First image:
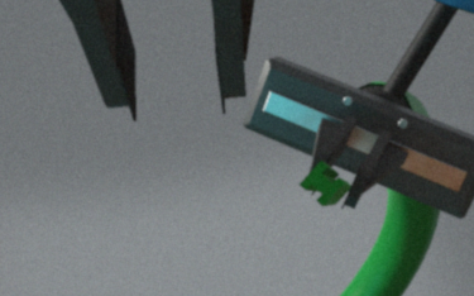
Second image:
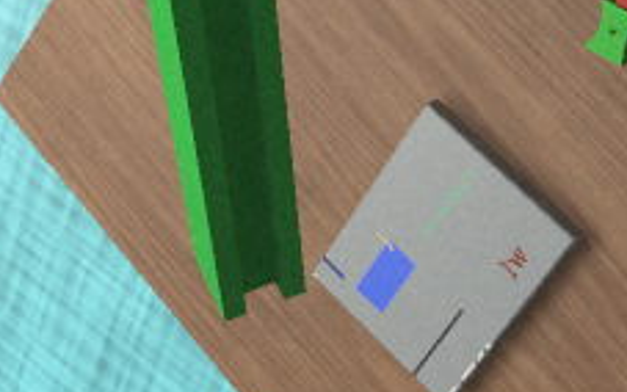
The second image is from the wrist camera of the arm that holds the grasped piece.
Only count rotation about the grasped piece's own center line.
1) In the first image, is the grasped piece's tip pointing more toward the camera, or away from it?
toward
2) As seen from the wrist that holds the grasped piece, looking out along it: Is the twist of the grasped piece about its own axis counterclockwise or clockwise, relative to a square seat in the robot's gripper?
counterclockwise
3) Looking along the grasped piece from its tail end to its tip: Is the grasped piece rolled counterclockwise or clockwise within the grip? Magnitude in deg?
counterclockwise, 20 deg
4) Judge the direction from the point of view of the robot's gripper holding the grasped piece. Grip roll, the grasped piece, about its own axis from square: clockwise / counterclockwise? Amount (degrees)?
counterclockwise, 20 deg
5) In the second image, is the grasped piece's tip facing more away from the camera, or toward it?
away
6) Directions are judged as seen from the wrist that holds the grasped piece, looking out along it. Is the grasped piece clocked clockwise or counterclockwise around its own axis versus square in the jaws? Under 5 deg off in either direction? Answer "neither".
counterclockwise
